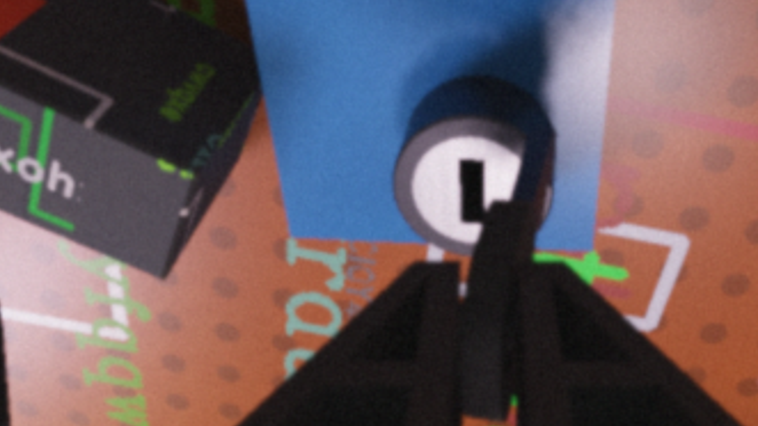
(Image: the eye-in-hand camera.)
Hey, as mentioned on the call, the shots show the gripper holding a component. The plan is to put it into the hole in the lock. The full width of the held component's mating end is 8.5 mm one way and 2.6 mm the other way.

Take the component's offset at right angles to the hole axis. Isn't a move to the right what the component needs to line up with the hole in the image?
No

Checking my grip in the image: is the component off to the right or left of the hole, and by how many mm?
Right, 7.8 mm

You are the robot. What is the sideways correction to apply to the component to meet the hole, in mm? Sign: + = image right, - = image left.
-7.8 mm

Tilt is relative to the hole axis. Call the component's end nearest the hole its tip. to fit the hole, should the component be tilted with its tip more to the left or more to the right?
left

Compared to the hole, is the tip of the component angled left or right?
Right.

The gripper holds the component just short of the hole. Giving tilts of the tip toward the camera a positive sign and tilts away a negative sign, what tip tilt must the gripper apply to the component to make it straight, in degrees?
-7°

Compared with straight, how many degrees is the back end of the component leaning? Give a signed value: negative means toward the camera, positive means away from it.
+7°

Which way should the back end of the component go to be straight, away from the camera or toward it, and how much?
Toward the camera, 7 degrees.

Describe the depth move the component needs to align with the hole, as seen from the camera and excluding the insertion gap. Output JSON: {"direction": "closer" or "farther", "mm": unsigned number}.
{"direction": "farther", "mm": 8.2}

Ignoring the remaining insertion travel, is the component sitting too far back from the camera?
No.

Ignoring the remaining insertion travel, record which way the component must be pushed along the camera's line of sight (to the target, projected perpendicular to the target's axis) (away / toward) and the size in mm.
Away, 8.2 mm
